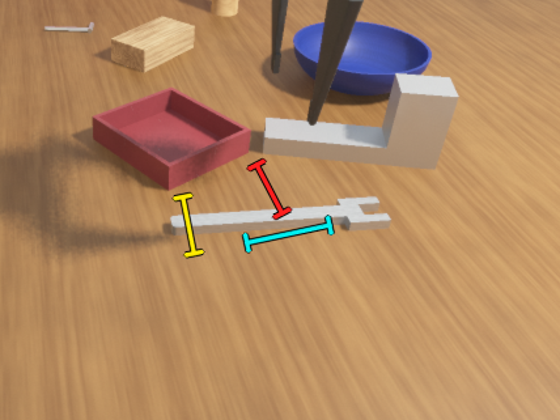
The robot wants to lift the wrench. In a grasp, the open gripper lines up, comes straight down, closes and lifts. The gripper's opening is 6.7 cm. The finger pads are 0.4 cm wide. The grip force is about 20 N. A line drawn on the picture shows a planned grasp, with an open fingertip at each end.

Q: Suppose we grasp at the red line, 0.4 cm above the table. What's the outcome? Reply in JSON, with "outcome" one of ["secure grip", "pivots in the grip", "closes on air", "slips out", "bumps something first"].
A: {"outcome": "bumps something first"}
